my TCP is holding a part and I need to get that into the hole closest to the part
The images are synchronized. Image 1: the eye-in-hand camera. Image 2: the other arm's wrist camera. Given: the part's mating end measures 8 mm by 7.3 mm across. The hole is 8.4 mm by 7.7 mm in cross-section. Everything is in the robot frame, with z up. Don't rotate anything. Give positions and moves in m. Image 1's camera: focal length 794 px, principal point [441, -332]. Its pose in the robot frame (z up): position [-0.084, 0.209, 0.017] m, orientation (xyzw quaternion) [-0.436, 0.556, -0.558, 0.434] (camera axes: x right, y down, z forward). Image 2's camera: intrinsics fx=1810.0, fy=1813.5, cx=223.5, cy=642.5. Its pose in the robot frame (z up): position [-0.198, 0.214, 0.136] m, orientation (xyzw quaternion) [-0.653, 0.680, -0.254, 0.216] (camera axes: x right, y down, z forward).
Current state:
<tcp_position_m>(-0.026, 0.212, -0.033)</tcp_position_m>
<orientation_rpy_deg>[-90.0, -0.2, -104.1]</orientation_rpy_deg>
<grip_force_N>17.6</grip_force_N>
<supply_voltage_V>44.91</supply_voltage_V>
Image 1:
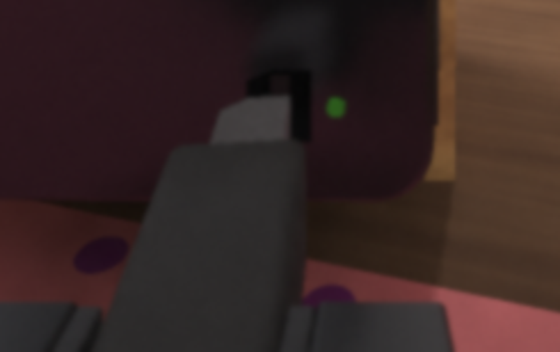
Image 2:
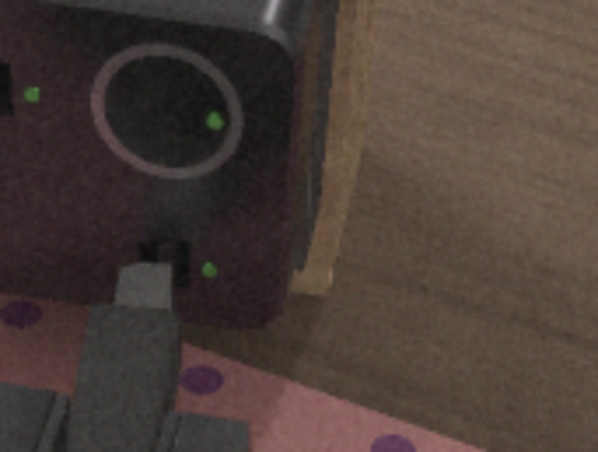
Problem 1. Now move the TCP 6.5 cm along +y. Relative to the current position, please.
(0.000, 0.065, 0.000)
